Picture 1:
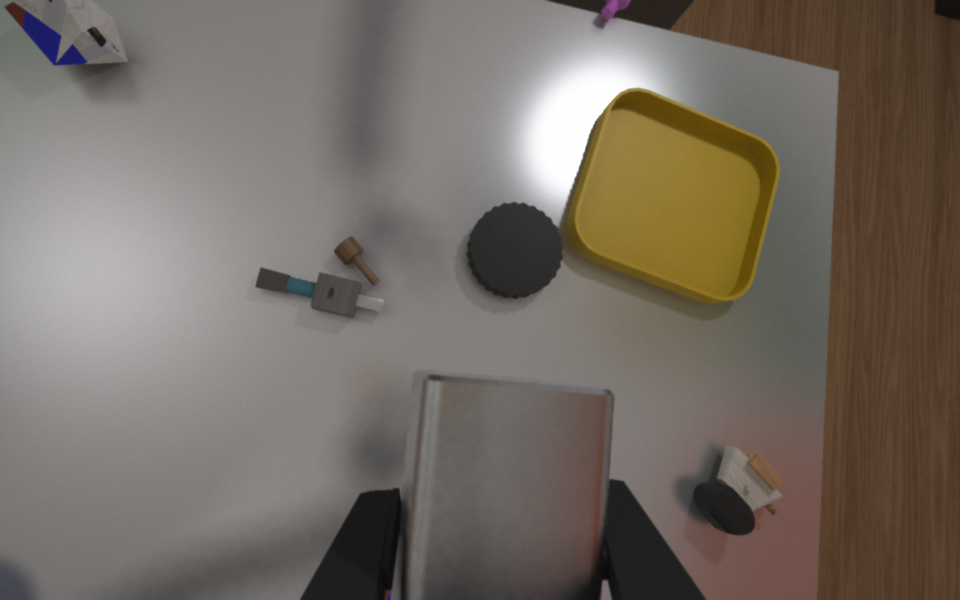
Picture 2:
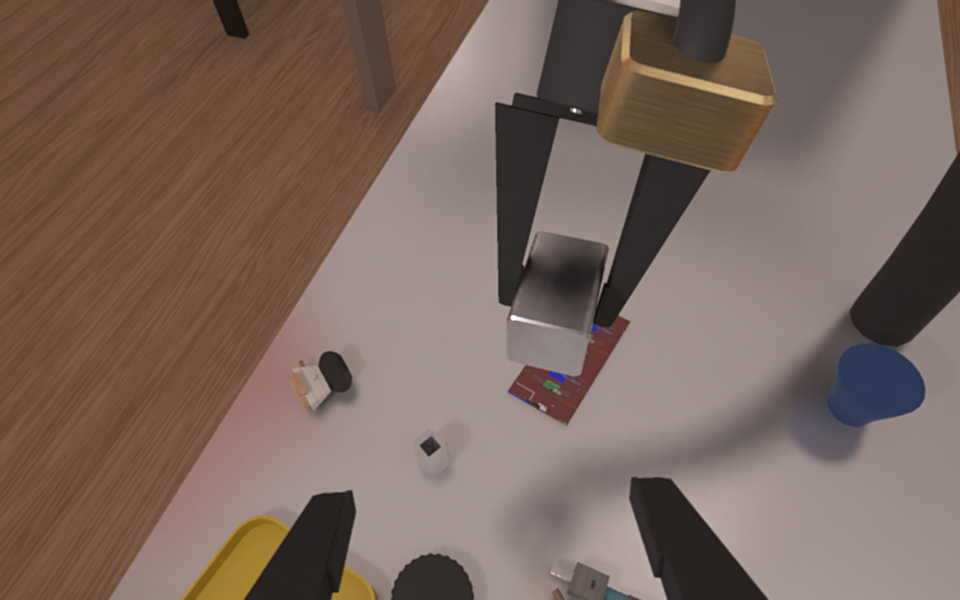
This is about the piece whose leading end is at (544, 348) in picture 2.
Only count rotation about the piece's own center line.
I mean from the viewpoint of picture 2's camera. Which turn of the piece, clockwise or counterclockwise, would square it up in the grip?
clockwise

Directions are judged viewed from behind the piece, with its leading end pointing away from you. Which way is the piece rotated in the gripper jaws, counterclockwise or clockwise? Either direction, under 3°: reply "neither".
clockwise

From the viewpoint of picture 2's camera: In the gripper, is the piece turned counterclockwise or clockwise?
counterclockwise
